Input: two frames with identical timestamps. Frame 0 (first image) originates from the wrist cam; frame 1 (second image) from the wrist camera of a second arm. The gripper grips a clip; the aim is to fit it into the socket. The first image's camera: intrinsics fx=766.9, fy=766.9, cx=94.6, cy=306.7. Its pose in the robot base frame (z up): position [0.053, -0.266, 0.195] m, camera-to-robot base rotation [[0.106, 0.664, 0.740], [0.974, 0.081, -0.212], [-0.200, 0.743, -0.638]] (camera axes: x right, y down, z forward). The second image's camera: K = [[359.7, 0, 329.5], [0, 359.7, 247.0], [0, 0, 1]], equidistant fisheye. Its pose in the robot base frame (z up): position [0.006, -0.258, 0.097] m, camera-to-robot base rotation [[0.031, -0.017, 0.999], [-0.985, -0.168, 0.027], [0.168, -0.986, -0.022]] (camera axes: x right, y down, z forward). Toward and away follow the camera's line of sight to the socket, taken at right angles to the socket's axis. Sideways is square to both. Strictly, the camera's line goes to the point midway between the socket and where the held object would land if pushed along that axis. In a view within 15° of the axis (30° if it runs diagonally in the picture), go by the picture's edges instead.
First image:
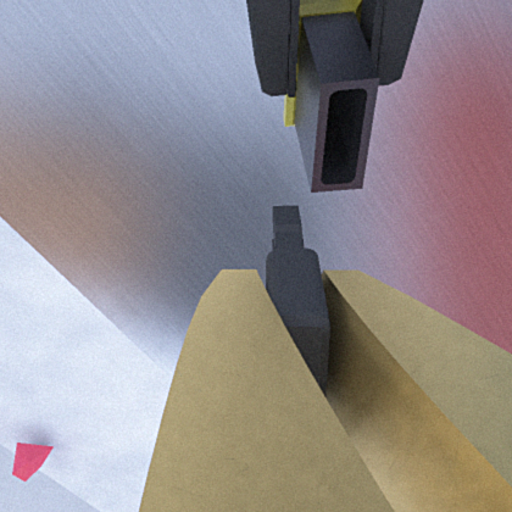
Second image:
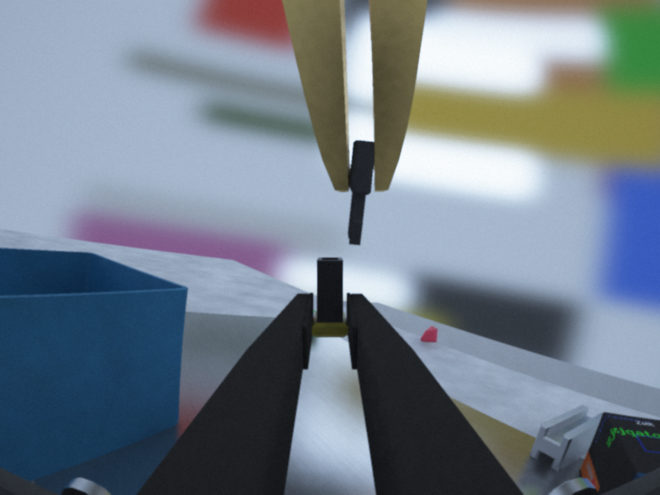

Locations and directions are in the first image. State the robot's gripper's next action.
Tilt the clip's tail end 17° away from the camera, pivoting on its leading end. Move the clip 12.7 mm right and 13.4 mm towards the camera. Then guide it straight in.

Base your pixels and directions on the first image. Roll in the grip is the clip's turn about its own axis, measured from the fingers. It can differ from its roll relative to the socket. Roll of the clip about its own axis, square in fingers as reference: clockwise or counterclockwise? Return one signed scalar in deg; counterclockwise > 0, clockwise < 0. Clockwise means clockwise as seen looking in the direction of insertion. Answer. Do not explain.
5
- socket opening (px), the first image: [342, 139]
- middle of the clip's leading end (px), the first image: [284, 246]
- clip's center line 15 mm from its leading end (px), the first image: [288, 292]
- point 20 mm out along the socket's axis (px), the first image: [368, 225]
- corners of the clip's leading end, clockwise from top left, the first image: [272, 206], [298, 205], [296, 284], [271, 284]
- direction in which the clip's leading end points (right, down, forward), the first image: [0.16, -0.54, 0.83]
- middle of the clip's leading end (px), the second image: [353, 239]
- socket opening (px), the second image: [329, 258]
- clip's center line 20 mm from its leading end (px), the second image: [359, 188]
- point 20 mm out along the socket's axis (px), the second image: [329, 200]
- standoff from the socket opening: 6.7 mm
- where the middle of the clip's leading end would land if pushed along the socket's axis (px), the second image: [353, 256]
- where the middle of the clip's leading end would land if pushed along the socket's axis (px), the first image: [279, 219]
